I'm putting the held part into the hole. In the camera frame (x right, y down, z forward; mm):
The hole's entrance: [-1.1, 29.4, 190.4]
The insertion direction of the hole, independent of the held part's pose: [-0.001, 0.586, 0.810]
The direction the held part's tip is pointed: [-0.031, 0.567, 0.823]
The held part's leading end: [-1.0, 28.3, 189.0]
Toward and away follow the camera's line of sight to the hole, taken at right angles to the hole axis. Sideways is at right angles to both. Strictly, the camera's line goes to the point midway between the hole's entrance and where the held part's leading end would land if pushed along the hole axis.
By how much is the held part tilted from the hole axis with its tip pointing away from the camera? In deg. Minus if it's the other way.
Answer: 1
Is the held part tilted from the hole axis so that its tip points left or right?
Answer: Left
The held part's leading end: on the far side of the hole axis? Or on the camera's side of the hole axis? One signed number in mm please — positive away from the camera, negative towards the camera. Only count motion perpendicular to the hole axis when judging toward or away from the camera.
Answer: 0.0
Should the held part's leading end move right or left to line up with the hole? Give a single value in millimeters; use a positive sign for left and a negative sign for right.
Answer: 0.1
